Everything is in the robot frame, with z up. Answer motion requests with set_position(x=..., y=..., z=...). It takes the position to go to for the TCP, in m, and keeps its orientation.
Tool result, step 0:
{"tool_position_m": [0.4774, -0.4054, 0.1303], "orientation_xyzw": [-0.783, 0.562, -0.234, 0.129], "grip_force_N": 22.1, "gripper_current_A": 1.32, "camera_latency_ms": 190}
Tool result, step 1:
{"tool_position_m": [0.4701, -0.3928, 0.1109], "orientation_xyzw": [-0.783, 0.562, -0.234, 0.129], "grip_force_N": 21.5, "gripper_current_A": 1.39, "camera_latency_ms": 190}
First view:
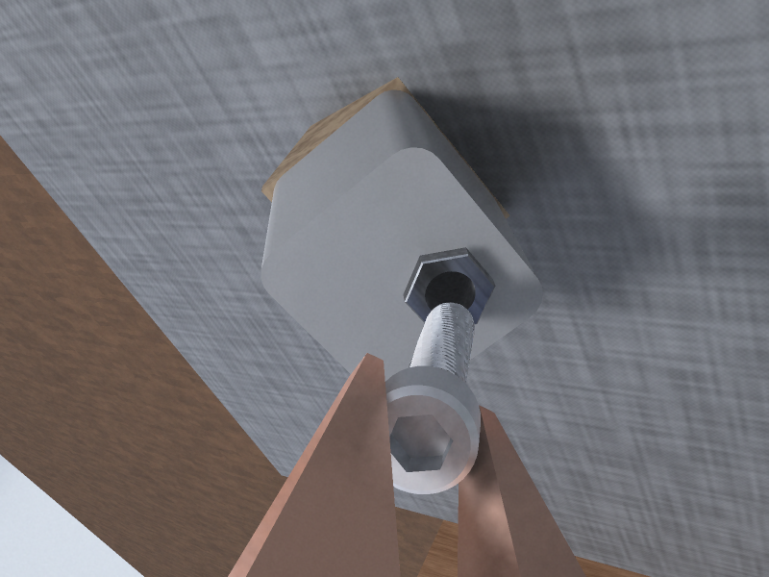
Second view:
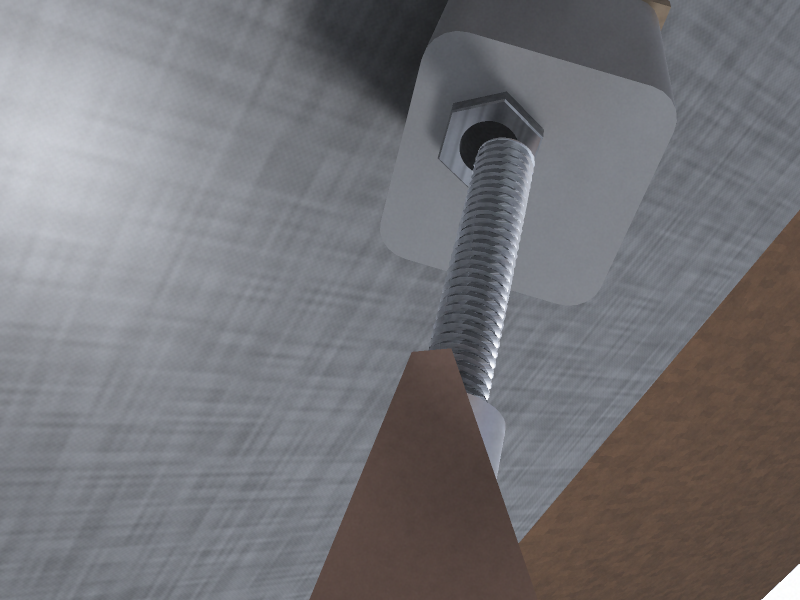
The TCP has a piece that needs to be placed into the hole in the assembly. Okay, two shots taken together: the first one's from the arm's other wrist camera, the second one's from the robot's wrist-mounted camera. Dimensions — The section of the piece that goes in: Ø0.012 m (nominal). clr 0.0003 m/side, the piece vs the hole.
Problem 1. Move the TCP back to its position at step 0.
set_position(x=0.4774, y=-0.4054, z=0.1303)
